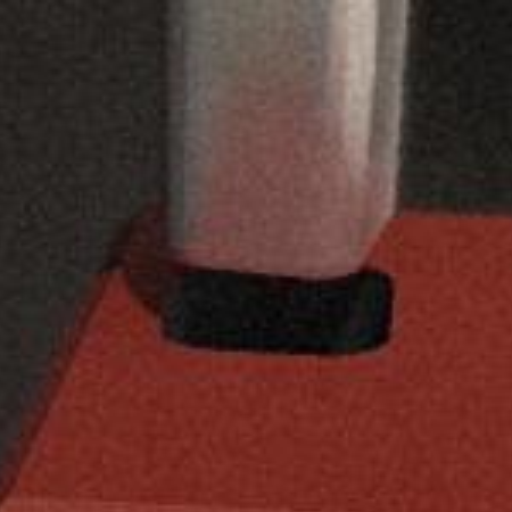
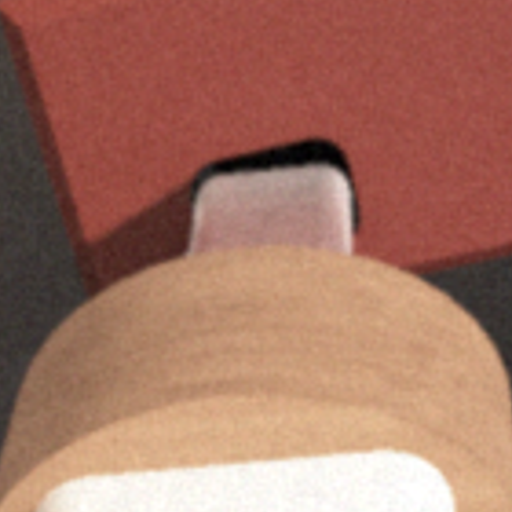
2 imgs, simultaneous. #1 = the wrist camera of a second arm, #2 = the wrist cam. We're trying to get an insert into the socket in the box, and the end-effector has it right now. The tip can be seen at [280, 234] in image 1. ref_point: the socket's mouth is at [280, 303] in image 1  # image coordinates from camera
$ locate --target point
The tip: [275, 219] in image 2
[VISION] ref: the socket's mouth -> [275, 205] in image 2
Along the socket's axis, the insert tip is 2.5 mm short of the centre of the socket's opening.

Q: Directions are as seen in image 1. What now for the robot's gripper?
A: Roll the insert 7 degrees counterclockwise, as seen from its tail end. Then guide it straight in.
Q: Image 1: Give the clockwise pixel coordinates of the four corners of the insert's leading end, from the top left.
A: [217, 191], [395, 209], [351, 282], [153, 261]
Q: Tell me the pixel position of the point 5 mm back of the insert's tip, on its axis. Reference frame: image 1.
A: [285, 86]
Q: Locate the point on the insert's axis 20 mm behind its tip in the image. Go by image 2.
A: [267, 340]
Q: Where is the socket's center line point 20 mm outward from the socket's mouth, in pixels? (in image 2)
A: [268, 327]
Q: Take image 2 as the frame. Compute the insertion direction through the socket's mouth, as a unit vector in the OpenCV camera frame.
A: [0.04, -0.61, 0.79]
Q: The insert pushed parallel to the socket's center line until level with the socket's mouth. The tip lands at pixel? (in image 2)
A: [276, 205]
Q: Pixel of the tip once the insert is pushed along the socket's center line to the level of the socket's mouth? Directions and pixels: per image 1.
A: [279, 303]
